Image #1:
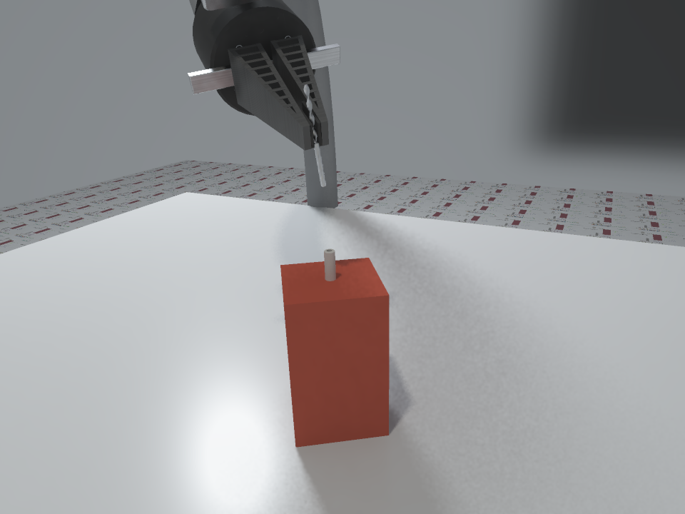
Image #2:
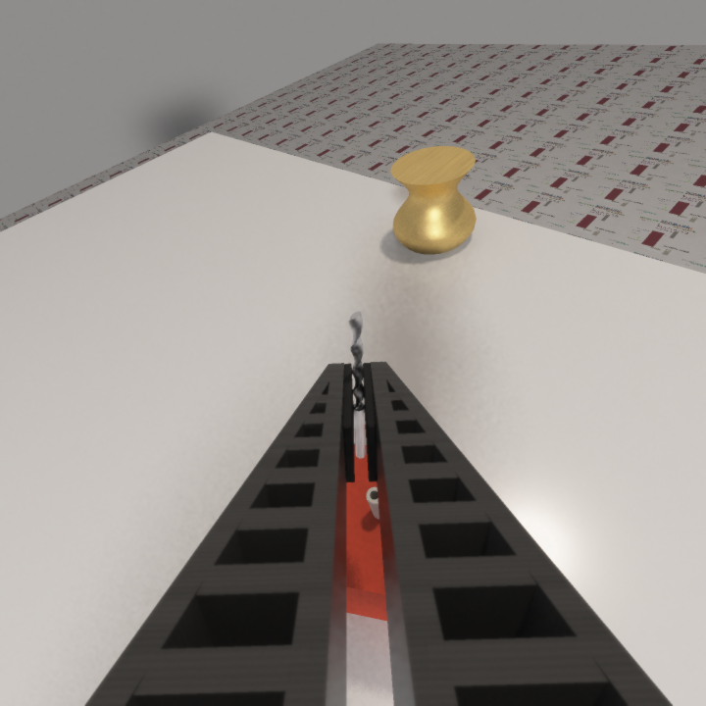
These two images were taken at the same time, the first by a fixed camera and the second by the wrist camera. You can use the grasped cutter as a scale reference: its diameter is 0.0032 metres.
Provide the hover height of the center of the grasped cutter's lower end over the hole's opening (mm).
41.3

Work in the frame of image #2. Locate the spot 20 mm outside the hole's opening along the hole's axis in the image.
[366, 475]

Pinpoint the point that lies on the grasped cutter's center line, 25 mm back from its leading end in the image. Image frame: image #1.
[316, 145]

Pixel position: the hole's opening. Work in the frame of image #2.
[374, 495]

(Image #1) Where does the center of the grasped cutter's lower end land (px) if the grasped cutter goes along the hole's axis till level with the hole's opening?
[326, 249]

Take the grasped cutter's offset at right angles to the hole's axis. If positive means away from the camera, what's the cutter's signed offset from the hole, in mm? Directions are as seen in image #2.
-2.3 mm

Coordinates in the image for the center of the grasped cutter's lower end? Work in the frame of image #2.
[360, 454]

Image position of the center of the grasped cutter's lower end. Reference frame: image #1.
[323, 185]

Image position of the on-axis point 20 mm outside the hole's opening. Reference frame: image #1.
[328, 220]

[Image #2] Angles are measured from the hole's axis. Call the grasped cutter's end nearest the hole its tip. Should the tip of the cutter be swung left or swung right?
It should be swung right.

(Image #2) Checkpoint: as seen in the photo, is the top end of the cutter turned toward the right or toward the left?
right

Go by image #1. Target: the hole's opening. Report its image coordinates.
[329, 250]

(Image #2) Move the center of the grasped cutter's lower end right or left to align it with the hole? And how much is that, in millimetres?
0.5 mm left

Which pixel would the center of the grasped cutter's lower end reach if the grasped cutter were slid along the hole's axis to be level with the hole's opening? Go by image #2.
[377, 499]

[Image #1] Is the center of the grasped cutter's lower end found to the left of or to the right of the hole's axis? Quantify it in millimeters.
1.7 mm left

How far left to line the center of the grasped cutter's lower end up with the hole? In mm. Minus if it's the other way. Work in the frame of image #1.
-1.7

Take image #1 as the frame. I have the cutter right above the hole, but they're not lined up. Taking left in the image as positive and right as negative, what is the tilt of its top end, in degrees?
7°

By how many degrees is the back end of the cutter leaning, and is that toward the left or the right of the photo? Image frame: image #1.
7°, toward the left.
